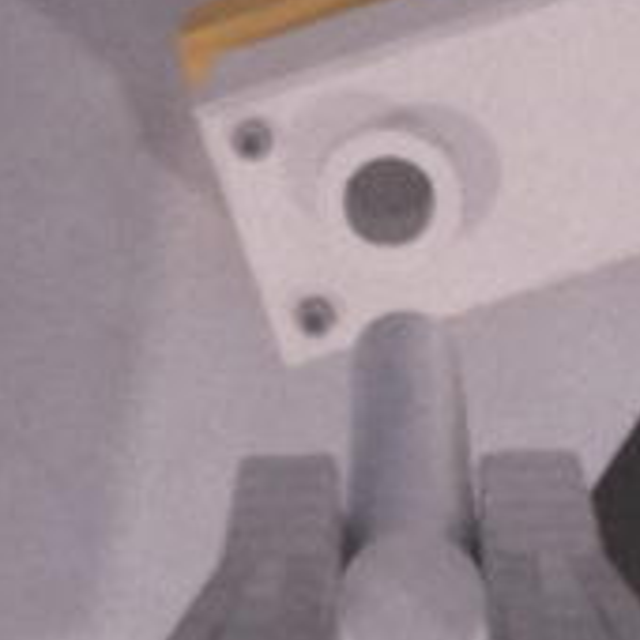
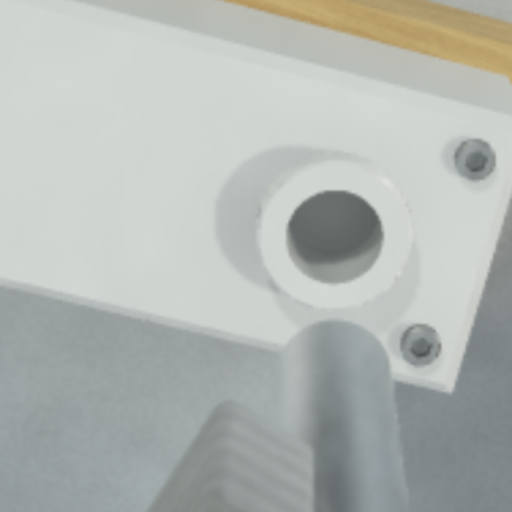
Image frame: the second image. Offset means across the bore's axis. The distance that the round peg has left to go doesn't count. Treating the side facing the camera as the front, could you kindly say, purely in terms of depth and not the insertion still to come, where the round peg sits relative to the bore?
In front of it
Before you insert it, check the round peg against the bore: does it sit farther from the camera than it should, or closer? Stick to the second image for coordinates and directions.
Closer
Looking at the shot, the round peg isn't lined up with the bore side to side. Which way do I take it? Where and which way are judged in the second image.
Right
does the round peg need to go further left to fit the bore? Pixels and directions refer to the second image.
no
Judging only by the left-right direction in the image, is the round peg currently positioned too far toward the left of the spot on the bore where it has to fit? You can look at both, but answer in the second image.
Yes
